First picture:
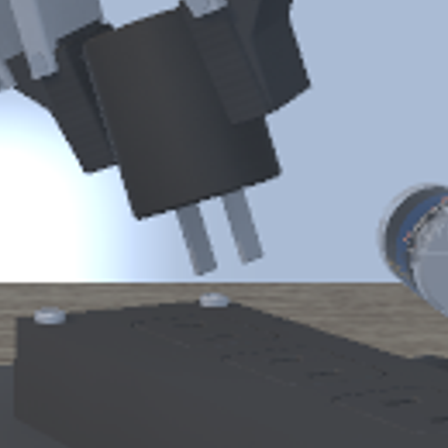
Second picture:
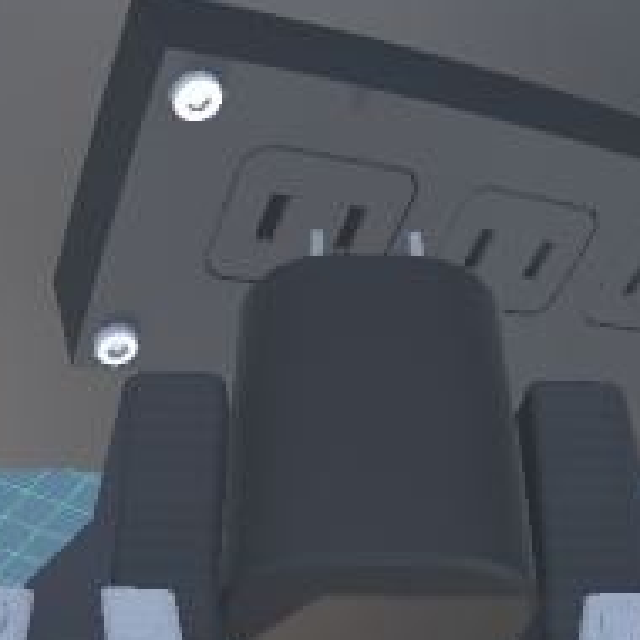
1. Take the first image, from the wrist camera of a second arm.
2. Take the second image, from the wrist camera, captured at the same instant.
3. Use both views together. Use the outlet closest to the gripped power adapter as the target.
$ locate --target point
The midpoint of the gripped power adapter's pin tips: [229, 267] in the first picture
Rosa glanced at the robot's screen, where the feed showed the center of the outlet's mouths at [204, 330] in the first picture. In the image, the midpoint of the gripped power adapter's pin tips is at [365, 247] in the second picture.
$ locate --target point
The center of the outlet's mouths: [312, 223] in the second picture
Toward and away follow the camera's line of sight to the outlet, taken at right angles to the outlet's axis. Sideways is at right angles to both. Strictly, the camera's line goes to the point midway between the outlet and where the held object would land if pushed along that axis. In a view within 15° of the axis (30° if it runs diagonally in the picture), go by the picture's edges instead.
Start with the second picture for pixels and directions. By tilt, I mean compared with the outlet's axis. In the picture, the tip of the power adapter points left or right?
right

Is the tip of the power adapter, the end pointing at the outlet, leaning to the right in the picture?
Yes

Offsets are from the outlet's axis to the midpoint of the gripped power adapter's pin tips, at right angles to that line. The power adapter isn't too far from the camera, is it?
No, it isn't.

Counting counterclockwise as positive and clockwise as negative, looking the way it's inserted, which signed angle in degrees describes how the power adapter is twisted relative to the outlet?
22°

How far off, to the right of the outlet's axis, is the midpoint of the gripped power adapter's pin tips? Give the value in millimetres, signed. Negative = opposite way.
+5
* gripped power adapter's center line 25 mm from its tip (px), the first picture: [195, 153]
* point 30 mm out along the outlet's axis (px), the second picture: [389, 360]
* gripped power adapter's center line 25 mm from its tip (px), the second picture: [370, 396]
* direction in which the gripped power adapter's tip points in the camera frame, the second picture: [0.01, -0.83, 0.55]
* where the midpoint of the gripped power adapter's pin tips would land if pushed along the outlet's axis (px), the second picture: [332, 193]
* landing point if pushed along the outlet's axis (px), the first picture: [228, 328]

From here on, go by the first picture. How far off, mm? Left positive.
-5 mm

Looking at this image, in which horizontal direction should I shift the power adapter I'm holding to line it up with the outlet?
To the left.

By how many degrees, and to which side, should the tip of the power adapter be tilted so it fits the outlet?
19° to the left

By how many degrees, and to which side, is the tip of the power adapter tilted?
19° to the right
